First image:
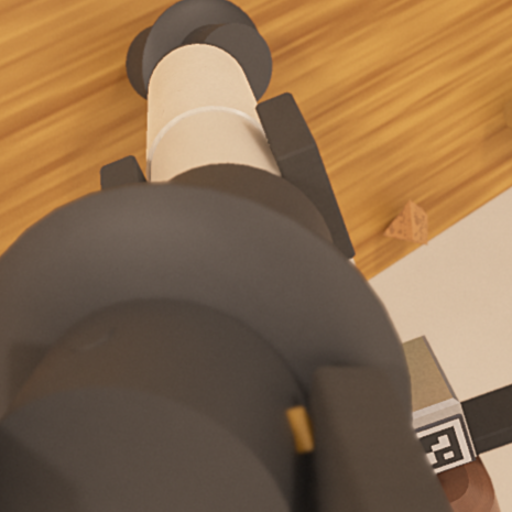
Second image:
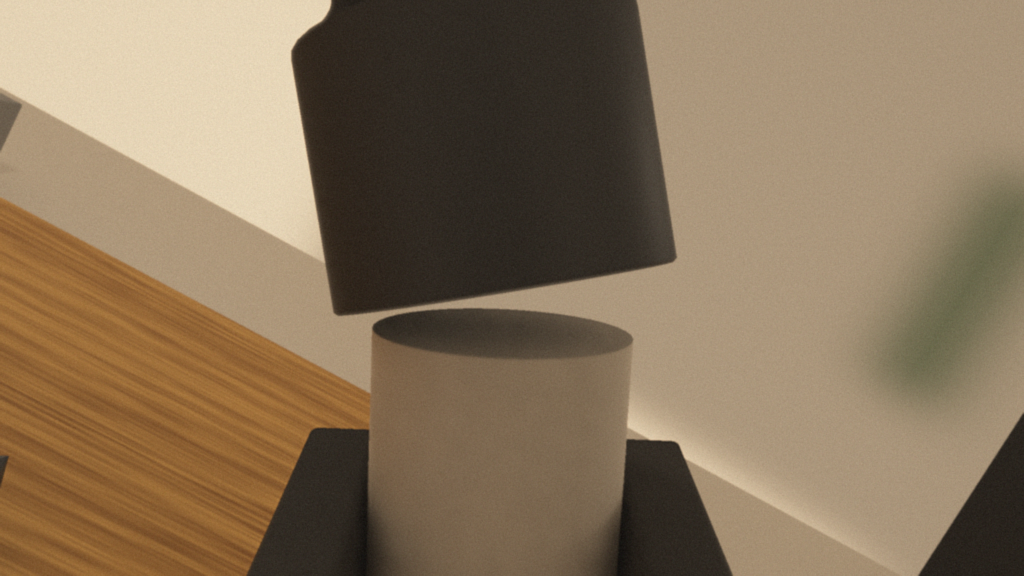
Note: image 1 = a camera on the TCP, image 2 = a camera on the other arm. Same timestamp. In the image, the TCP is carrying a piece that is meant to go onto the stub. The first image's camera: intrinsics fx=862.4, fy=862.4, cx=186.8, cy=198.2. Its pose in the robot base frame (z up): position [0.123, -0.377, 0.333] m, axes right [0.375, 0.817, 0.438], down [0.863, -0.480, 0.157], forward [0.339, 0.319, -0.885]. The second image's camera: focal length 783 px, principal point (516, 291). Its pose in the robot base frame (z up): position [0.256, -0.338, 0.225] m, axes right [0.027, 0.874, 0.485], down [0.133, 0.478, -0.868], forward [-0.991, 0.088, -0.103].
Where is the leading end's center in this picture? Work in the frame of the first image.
(230, 261)

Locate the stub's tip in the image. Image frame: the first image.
(227, 248)

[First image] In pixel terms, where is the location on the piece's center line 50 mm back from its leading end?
(159, 449)

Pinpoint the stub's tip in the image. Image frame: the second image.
(503, 329)

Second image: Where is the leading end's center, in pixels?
(506, 287)

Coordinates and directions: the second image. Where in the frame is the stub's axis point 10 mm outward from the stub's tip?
(508, 227)

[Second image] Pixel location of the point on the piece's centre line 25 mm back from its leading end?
(464, 30)

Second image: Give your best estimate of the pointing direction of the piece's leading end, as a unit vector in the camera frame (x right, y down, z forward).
[0.16, 0.99, 0.03]

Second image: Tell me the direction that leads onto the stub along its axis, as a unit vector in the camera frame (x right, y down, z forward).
[-0.05, 0.99, 0.14]

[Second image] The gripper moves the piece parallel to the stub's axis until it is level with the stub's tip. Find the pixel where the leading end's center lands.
(504, 330)

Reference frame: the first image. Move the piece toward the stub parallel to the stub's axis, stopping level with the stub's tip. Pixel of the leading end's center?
(228, 250)

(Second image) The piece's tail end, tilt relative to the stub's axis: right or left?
Left

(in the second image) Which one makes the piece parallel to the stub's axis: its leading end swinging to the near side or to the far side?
Far side

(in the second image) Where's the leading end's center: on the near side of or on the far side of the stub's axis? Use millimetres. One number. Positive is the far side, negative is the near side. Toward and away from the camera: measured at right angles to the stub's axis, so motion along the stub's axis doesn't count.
0

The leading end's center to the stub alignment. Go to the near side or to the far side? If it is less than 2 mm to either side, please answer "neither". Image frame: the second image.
neither

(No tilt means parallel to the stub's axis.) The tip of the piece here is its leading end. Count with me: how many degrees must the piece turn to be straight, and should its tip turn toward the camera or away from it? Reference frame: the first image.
4.2 degrees, toward the camera.

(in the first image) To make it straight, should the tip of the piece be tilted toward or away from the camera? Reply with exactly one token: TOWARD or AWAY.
TOWARD
